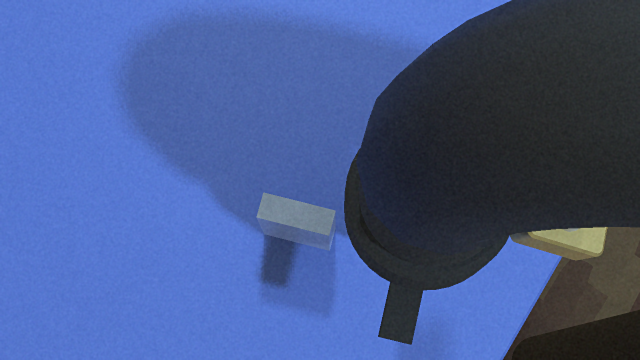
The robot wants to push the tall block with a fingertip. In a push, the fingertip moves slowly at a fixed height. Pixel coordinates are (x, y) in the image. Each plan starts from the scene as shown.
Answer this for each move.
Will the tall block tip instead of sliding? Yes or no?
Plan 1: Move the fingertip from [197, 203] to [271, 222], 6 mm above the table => No
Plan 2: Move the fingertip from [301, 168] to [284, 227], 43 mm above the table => Yes
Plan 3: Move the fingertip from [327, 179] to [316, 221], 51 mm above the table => Yes
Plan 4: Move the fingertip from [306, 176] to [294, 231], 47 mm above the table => Yes
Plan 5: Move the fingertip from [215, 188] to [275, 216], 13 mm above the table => No
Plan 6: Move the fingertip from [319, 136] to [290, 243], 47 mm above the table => Yes
